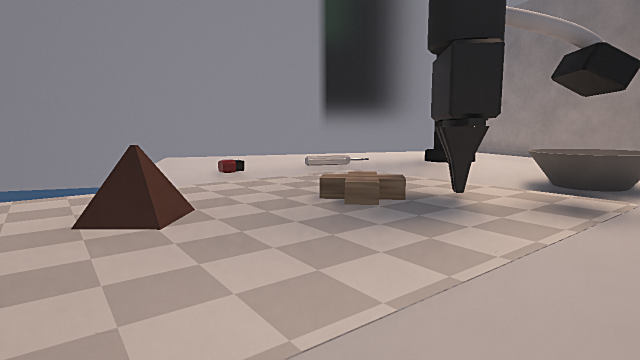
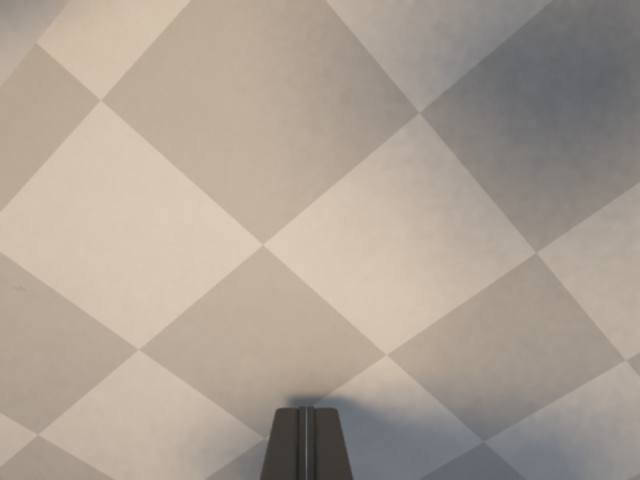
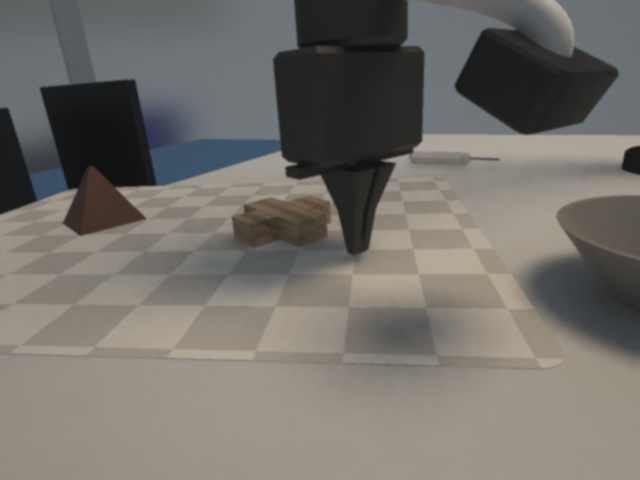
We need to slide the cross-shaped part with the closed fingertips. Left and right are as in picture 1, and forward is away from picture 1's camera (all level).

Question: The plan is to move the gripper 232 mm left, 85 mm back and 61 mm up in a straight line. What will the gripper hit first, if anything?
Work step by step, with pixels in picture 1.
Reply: Path of the gripper's tip: (457, 191) to (143, 122)
Height above the table: 5 mm to 66 mm
Nothing is in the way.
Answer: Nothing
